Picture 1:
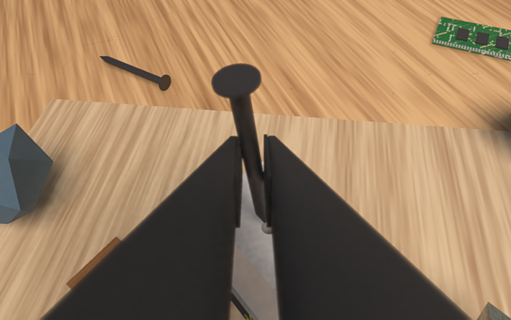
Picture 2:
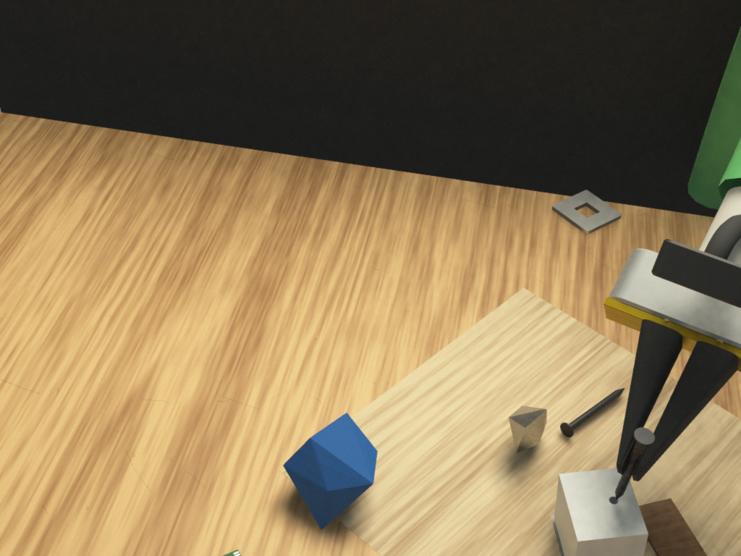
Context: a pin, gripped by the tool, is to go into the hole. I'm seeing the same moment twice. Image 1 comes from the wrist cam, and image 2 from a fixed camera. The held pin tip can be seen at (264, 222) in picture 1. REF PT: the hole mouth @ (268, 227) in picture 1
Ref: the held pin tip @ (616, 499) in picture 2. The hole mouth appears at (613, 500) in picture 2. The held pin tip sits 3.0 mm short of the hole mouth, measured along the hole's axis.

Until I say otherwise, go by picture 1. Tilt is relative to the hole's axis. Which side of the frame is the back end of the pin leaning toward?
Left
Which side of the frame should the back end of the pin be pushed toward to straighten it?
Right
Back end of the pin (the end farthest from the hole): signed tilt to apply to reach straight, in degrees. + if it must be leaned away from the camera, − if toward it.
2°
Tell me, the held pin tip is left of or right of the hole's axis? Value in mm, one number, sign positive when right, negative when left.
-2
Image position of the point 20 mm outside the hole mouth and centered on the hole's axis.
(271, 198)
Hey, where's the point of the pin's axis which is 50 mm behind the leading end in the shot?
(246, 131)
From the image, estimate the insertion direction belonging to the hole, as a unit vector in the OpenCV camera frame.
[-0.02, 0.65, 0.76]
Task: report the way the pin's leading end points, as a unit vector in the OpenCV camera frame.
[0.12, 0.63, 0.76]
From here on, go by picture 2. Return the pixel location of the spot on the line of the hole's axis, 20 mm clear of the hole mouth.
(617, 481)
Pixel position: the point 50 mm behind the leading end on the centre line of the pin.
(636, 453)
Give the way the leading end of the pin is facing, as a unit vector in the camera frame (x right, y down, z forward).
[-0.07, 0.70, 0.71]
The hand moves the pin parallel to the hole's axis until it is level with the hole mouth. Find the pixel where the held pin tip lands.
(615, 502)
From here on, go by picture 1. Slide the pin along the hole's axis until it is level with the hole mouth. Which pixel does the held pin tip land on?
(264, 226)
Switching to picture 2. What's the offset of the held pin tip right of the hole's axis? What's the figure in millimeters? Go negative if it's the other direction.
1
